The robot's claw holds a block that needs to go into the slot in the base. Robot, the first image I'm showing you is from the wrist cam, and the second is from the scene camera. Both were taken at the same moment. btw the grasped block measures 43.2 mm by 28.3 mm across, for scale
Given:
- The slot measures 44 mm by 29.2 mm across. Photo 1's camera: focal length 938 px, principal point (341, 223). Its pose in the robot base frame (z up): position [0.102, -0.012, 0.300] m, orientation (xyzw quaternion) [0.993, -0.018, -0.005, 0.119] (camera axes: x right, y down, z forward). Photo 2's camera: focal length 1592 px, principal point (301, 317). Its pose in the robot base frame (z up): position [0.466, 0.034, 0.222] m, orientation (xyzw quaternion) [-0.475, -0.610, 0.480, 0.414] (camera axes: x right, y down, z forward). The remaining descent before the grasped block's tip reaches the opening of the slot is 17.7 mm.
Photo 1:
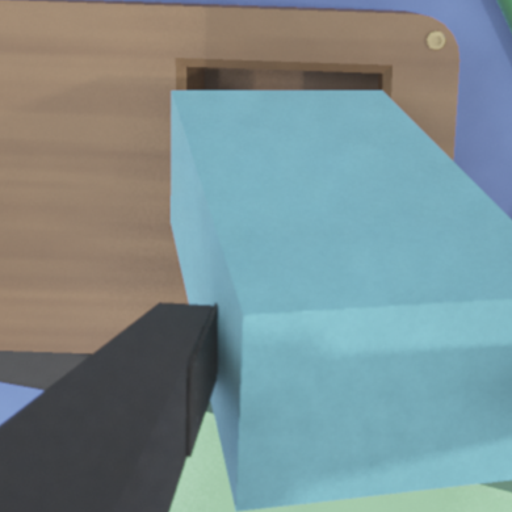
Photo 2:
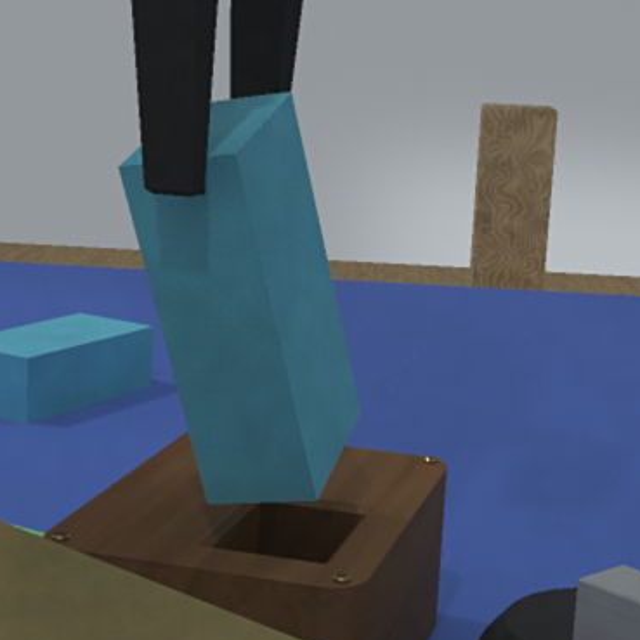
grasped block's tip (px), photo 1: (276, 156)
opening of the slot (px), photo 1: (282, 136)
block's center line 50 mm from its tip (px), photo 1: (335, 265)
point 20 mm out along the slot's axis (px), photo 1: (276, 150)
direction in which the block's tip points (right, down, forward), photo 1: [-0.25, -0.41, 0.88]
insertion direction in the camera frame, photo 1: [0.01, -0.24, 0.97]
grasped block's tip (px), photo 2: (286, 457)
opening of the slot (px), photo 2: (289, 524)
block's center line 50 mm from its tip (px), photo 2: (243, 277)
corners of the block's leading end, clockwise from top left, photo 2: (259, 418), (360, 413), (317, 500), (207, 504)
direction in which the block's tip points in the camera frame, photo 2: [0.20, 0.90, 0.39]
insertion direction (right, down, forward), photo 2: [-0.05, 0.98, 0.20]
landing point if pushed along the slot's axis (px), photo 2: (283, 523)
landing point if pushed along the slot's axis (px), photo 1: (282, 143)
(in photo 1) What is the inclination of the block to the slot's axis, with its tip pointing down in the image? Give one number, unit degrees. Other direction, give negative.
-11
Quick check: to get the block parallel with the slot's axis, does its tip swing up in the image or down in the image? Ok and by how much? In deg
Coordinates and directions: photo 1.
down, 11 deg
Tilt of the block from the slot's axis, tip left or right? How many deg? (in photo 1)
left, 15 deg
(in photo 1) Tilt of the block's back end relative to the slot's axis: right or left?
right
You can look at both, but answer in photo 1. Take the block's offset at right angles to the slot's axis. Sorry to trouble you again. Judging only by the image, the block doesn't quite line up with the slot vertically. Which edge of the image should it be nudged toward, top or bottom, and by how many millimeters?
Top, 1.7 mm
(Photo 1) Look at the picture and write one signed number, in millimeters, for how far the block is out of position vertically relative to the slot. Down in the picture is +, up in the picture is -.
+1.7 mm
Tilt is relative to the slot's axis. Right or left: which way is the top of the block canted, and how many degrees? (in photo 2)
Left, 14 degrees
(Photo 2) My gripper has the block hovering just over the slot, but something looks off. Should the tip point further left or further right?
Further left.
